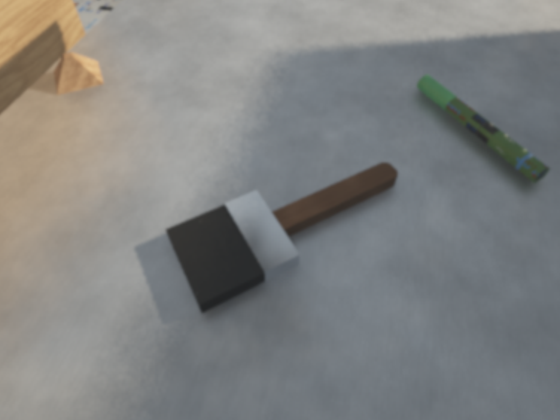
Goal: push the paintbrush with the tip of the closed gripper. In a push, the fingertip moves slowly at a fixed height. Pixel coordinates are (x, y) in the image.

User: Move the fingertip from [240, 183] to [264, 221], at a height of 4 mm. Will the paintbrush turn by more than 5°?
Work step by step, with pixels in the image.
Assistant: In the image, it goes mostly down.
The center of mass is at [270, 228].
The push's line passes through the center of mass.
Pushing down, through the center of mass, slides it with almost no turn.
Answer: No
